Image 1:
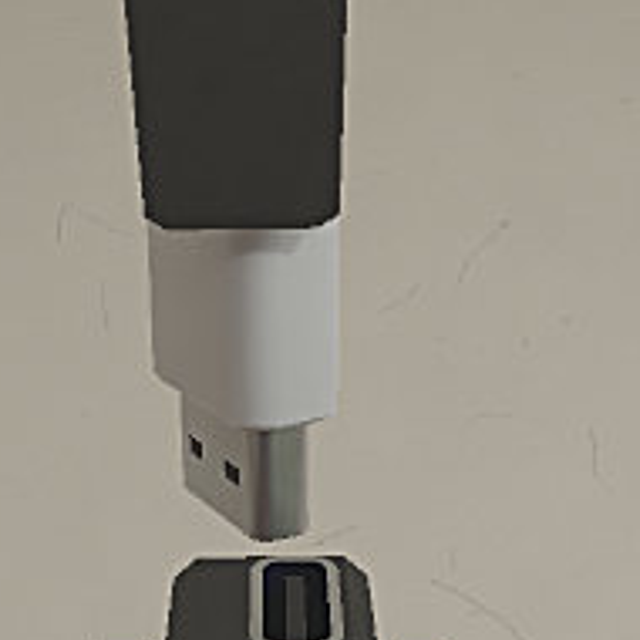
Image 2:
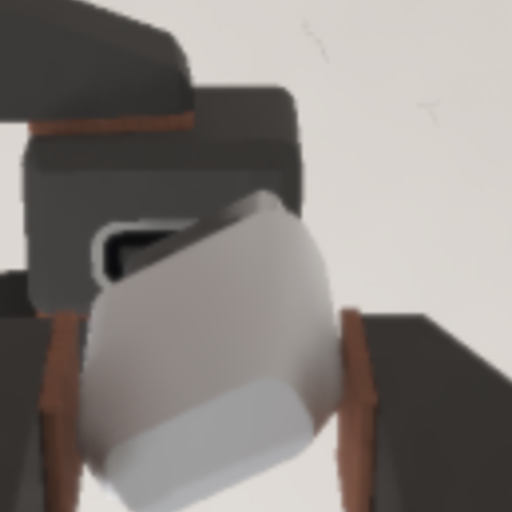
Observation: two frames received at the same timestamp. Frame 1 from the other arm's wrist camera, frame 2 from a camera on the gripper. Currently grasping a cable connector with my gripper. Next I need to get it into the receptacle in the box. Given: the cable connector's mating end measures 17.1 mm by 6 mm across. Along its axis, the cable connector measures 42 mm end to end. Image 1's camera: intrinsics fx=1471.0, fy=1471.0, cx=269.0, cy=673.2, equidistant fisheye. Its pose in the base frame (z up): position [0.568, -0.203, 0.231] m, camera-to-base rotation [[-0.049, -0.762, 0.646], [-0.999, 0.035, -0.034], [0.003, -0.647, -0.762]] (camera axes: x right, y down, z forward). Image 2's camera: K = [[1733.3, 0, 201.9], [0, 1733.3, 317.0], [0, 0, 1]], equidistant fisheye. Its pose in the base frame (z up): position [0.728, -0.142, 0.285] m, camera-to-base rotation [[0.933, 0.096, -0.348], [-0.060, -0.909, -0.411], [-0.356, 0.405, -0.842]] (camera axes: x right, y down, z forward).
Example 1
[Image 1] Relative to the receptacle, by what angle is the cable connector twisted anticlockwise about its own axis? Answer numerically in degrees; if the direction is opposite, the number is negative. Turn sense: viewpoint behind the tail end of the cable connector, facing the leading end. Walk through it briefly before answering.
Across its leading end, its midline runs from (215, 513) to (272, 501)
Matched to the receptacle, that would run from (211, 508) to (276, 507)
So it's rolled about 27° anticlockwise
Final answer: 27
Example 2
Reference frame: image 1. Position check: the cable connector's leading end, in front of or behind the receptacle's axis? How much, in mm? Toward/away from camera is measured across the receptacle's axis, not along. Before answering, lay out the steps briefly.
Image 1: leading end at (244, 507), receptacle at (295, 600)
Image 2: leading end at (208, 247), receptacle at (185, 258)
Let g be the gap along the axis, d the offset away from image 1's camera, and s the offset to the right in image 1
s ≈ -4.7 mm
In image 1 it looks 8.7 mm out along the axis: 0.89 g + 0.45 d + 0.01 s = 8.7
In image 2 it looks 2.2 mm across the axis (right is positive): 1.0 d + 0.08 s = 2.2
Solving: g = 8.5 mm, d = 2.6 mm
Final answer: 2.6 mm behind
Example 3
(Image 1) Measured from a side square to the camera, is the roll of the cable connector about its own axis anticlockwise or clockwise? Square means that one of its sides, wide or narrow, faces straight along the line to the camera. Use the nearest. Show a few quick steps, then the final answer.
Across its leading end, its midline runs from (215, 513) to (272, 501)
Square to the camera, that would run from (211, 508) to (276, 506)
So it's rolled about 26° anticlockwise
Final answer: anticlockwise
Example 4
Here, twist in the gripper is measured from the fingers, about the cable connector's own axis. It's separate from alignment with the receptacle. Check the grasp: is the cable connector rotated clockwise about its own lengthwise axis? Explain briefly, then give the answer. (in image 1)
Across its leading end, its midline runs from (215, 513) to (272, 501)
Square in the fingers, that would run from (211, 508) to (276, 507)
So it's rolled about 27° anticlockwise
Final answer: no
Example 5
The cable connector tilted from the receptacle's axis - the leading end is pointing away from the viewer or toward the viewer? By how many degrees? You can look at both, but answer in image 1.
1 degree toward
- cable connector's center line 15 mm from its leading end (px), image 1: (240, 353)
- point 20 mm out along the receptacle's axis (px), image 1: (294, 399)
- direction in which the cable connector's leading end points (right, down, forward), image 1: [0.01, 0.88, 0.48]
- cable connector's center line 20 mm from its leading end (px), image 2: (208, 331)
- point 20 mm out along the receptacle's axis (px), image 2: (180, 339)
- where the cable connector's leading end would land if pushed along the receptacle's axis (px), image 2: (209, 216)
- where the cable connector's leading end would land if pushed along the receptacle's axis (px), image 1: (245, 589)
